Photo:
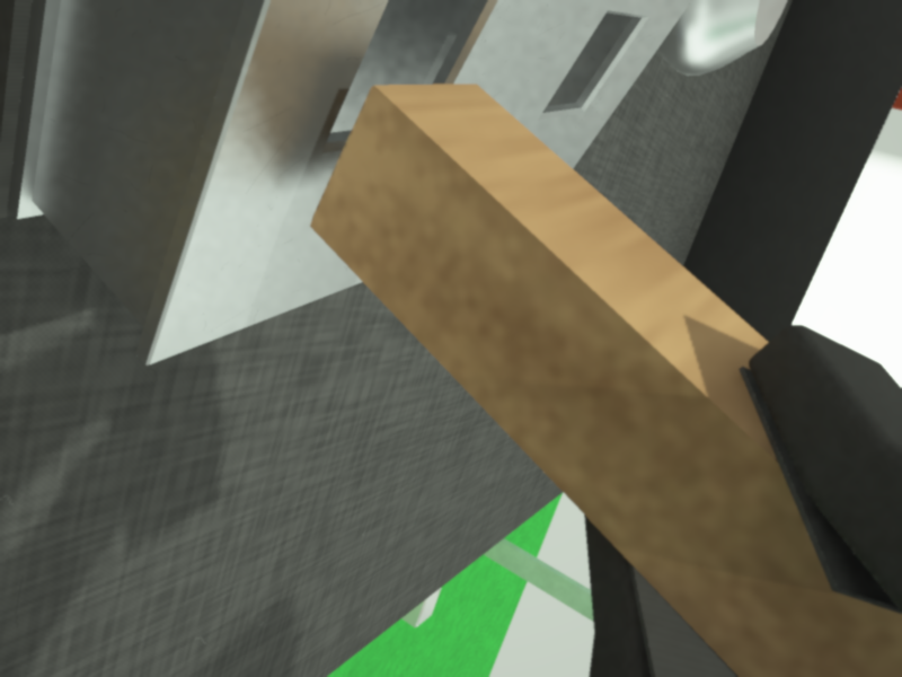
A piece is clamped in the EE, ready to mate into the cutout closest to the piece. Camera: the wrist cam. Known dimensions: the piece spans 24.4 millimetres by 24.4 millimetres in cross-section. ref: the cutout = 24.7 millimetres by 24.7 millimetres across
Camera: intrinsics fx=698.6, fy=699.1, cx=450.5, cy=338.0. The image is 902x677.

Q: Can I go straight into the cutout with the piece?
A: No. Swing the piece's back end 2° away from the camera, pivoting on its tip. Shift the piece 11 mm up in the image and 1 mm toward the camera. Then push it straight in.
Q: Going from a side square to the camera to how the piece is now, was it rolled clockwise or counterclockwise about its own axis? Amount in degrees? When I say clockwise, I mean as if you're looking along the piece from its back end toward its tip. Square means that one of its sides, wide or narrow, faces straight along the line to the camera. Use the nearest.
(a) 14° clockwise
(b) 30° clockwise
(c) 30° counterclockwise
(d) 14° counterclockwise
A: c
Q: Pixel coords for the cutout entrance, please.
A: (413, 72)
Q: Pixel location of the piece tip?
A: (390, 149)
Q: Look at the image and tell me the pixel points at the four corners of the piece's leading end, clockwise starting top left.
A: (371, 87), (465, 85), (405, 196), (312, 215)
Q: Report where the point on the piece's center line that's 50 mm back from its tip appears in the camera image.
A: (629, 379)
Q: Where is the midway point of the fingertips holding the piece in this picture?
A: (717, 445)
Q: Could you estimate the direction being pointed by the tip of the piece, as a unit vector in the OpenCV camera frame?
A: [-0.67, -0.70, 0.25]
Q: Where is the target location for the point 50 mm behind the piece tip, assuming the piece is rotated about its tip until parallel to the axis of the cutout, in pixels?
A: (635, 374)
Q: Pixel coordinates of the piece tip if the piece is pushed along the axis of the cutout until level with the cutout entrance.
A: (370, 130)
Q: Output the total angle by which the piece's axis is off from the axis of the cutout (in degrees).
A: 2°
